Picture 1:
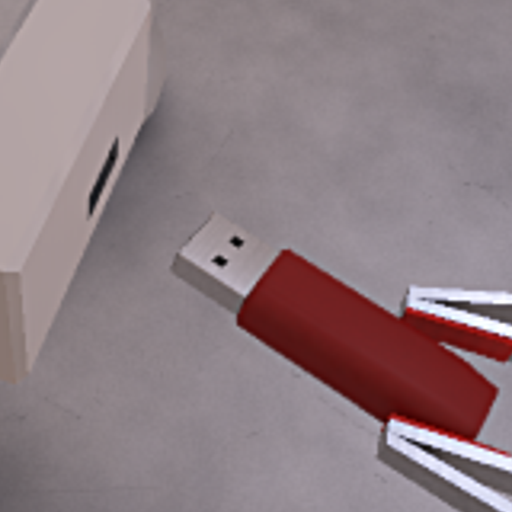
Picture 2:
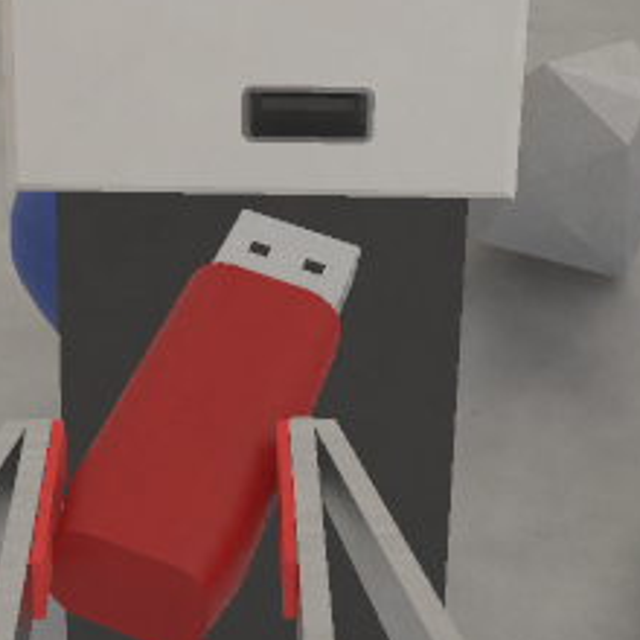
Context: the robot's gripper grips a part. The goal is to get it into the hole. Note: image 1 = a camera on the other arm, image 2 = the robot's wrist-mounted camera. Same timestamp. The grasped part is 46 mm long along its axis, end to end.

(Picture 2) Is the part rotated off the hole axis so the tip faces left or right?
Right
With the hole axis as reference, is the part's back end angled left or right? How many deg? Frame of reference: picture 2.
16° left
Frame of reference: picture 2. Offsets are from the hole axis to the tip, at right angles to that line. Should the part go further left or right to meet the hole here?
right
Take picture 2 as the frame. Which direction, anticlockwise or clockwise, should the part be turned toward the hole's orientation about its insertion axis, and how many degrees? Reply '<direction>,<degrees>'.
anticlockwise,11
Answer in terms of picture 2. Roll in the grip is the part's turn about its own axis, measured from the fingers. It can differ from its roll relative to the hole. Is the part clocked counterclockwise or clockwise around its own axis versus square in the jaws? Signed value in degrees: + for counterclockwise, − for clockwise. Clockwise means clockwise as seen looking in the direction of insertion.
-10
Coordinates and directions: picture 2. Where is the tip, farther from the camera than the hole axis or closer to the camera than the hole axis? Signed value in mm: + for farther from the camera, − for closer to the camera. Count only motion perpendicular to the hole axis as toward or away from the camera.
+7.4
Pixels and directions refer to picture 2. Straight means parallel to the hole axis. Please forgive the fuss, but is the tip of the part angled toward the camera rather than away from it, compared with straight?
Yes
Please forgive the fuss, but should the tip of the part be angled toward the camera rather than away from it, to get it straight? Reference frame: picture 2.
No
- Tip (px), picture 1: (192, 240)
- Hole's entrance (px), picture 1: (103, 177)
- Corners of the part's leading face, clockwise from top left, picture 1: (215, 210), (207, 229), (169, 271), (176, 252)
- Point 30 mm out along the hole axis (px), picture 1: (298, 235)
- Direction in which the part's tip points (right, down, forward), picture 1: [-0.79, -0.50, 0.36]
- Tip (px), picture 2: (297, 245)
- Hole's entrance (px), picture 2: (308, 114)
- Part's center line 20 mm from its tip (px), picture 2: (237, 368)
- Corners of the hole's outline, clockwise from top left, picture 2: (248, 91), (368, 93), (367, 138), (247, 136)
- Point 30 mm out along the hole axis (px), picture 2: (314, 246)
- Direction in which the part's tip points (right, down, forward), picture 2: [0.28, -0.37, 0.89]
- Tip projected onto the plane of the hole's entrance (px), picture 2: (295, 180)
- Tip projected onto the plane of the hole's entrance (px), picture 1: (100, 212)
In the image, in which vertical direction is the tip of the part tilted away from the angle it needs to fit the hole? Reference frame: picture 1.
Up
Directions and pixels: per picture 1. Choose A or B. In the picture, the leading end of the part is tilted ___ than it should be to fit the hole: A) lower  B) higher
B
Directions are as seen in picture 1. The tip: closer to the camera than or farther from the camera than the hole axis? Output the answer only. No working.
Farther
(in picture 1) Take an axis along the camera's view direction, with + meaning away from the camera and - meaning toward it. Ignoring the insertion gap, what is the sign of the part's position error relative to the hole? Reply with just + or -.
+
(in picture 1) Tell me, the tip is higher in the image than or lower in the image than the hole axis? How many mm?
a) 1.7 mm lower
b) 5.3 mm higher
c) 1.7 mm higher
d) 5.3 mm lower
d
